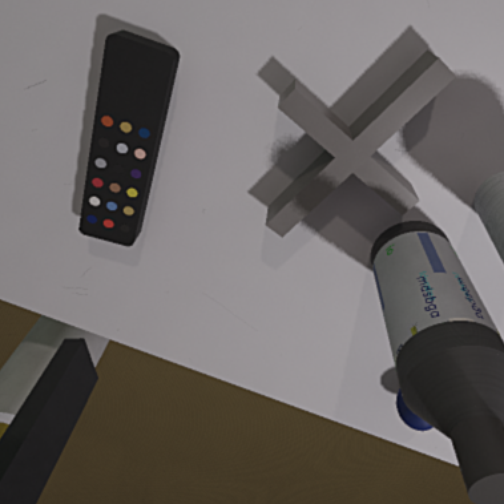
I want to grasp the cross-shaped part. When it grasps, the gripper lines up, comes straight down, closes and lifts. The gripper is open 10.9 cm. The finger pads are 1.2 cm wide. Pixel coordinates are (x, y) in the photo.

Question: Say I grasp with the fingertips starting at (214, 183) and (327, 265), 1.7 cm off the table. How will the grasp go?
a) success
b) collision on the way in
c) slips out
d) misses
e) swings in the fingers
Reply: a
